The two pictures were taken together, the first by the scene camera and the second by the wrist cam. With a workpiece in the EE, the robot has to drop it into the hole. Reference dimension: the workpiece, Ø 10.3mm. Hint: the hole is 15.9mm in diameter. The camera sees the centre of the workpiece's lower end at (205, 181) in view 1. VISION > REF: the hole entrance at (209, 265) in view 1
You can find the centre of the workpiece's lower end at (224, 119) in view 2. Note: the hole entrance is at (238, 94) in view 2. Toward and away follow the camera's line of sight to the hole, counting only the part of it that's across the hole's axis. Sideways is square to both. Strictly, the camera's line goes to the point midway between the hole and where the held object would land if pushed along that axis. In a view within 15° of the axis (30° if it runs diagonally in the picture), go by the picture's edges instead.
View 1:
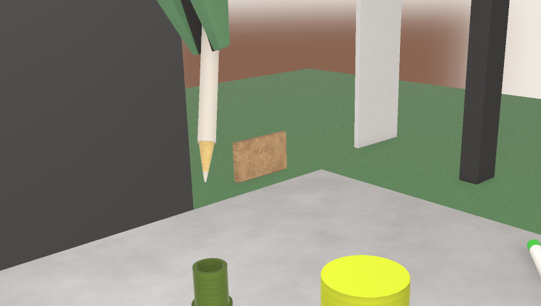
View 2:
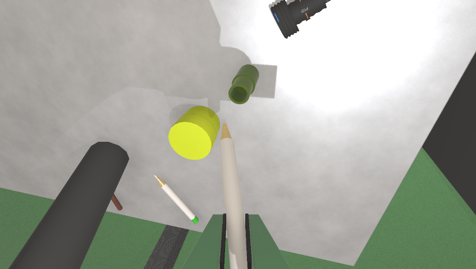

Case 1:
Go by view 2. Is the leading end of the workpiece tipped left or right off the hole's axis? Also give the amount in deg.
Left, 24°
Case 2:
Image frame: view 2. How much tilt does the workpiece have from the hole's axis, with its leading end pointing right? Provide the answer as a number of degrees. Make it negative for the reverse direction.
-24
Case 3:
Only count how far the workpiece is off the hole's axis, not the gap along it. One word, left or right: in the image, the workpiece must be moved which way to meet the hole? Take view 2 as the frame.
right
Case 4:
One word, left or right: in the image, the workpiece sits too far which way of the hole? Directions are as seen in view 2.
left
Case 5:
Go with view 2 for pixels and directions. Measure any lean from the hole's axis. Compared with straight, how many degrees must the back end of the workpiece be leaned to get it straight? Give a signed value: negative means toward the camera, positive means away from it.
-12°
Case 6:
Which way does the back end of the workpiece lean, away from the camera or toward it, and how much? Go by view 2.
Away from the camera, 12 degrees.
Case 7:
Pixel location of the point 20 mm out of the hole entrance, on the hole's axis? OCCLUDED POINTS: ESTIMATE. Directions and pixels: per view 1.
(207, 234)
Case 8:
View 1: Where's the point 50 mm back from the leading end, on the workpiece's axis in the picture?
(208, 94)
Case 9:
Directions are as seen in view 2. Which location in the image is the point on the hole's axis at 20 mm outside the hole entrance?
(234, 103)
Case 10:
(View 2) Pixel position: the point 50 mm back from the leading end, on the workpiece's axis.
(230, 177)
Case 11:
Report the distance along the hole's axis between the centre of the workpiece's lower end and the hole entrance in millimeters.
51.9 mm
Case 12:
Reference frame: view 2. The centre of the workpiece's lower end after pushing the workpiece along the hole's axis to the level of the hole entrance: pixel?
(237, 93)
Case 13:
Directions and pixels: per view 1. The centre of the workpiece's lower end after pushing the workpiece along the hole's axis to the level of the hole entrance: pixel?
(210, 267)
